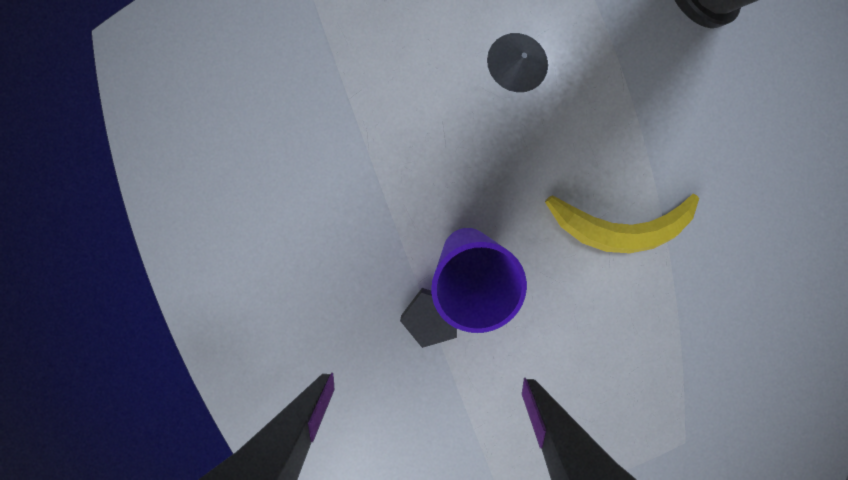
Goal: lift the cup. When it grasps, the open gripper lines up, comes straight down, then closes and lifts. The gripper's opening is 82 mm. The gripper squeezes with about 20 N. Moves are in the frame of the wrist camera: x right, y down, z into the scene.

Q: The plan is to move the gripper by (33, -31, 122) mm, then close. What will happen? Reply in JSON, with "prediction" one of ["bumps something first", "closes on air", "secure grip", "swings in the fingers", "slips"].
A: {"prediction": "secure grip"}

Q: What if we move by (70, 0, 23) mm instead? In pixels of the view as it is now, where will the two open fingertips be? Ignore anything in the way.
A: (486, 366) and (637, 360)

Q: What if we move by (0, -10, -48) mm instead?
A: (302, 401) and (557, 407)

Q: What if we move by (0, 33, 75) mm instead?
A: (361, 390) and (492, 393)

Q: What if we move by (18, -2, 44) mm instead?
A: (383, 351) and (535, 353)
